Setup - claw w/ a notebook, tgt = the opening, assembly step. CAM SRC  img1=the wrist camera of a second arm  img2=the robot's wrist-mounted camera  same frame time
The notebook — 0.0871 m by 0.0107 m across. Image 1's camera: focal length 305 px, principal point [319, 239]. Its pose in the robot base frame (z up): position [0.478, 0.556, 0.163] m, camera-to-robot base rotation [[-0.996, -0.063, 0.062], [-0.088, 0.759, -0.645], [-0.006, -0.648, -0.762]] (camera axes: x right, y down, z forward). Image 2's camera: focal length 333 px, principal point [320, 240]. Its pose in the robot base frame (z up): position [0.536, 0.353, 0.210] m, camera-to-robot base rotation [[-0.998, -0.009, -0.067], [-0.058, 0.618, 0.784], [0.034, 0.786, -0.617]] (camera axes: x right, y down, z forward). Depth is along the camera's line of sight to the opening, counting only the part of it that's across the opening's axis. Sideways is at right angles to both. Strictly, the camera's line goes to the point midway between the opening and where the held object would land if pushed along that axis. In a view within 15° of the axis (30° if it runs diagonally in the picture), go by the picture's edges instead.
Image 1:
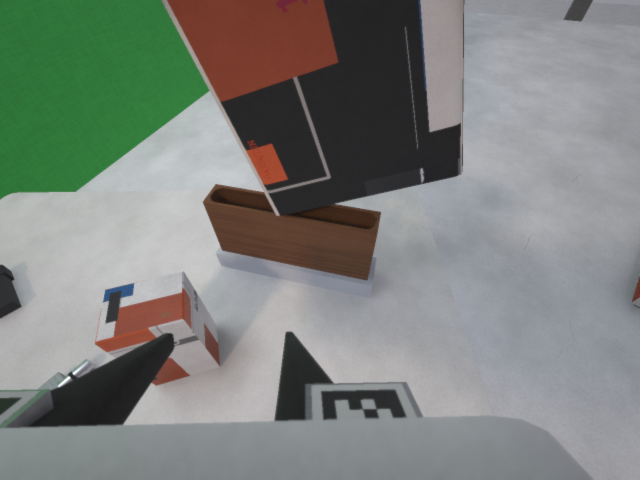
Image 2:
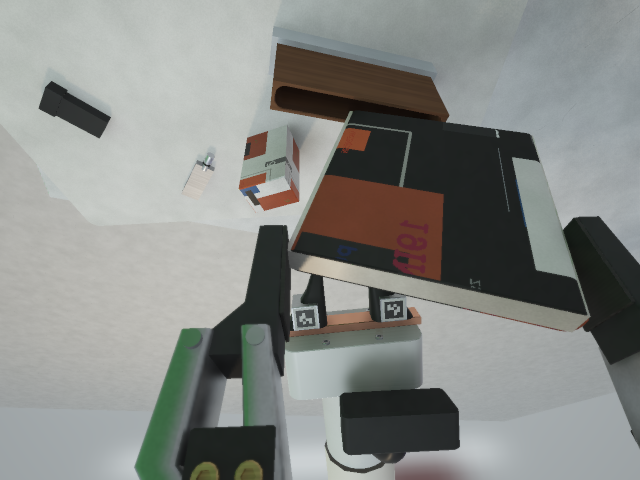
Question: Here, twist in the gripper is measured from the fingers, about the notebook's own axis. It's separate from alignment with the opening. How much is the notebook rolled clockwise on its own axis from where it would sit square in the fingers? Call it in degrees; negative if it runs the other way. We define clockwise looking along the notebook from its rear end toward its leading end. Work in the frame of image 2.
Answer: 1
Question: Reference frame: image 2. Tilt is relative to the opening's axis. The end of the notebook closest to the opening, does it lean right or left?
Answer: It leans right.
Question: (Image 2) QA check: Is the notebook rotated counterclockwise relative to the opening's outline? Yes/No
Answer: Yes
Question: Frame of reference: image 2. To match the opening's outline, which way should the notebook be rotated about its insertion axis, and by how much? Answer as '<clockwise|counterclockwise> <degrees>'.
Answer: clockwise 13
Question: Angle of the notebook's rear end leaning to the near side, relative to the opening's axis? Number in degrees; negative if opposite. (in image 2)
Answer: 12
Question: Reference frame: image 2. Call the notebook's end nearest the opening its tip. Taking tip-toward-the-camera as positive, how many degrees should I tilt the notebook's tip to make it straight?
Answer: 12 degrees
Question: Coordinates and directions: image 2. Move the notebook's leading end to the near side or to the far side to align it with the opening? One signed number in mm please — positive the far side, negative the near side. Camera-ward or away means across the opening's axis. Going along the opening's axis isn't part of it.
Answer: -17.5
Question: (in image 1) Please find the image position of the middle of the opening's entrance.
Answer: [290, 206]
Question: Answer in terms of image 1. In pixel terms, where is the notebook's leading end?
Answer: [363, 190]
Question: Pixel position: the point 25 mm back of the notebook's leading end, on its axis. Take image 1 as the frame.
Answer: [350, 143]
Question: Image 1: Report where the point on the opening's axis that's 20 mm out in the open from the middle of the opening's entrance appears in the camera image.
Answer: [286, 175]
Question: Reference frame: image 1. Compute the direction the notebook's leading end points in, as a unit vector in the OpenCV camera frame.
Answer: [0.30, 0.69, 0.66]
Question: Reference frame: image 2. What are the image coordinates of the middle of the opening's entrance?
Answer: [361, 112]
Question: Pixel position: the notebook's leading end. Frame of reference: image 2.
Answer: [435, 131]
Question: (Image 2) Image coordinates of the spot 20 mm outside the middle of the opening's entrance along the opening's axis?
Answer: [366, 135]
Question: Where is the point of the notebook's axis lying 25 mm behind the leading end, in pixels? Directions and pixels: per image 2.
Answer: [433, 158]
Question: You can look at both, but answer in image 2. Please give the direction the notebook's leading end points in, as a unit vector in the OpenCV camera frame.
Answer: [0.27, -0.70, 0.66]
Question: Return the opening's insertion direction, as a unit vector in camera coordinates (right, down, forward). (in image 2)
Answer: [-0.03, -0.79, 0.62]
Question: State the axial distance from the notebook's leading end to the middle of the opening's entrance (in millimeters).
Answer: 13.6
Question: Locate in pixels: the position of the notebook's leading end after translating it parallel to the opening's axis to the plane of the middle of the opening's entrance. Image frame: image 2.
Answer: [429, 115]
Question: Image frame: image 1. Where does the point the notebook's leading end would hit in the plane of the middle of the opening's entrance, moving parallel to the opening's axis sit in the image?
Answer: [360, 211]
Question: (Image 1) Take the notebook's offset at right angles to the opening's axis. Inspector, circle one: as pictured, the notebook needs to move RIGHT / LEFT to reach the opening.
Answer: Left
